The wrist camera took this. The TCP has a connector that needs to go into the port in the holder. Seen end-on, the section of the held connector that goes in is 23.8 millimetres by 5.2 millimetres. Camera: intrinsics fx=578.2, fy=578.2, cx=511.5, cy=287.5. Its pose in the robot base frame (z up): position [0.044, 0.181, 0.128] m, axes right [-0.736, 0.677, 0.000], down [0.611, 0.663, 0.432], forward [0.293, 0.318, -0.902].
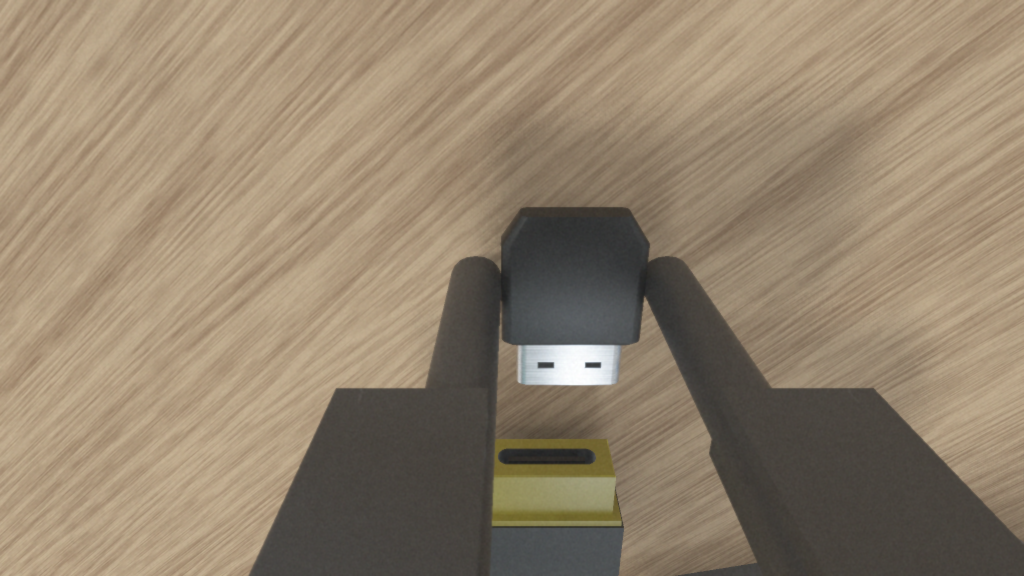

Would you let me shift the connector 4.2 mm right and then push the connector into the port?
Not yet. That move goes the wrong way. Shift the connector 4.2 mm left. Then slide it straight in.
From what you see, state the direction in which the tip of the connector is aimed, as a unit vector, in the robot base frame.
[0.68, 0.74, 0.00]
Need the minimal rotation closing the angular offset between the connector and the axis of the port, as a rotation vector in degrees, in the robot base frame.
[0, 0, 0]
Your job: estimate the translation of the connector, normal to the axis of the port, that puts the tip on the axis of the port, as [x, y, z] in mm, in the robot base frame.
[3.1, -2.8, 0.1]
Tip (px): (567, 378)
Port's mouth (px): (546, 456)
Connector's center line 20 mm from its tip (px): (571, 301)
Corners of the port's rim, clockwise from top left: (498, 448), (593, 448), (596, 464), (498, 464)
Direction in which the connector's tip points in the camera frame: [0.00, 0.90, 0.43]
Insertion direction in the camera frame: [0.00, 0.90, 0.43]
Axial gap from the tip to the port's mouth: 23.2 mm
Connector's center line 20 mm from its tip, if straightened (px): (571, 301)
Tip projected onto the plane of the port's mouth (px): (563, 456)
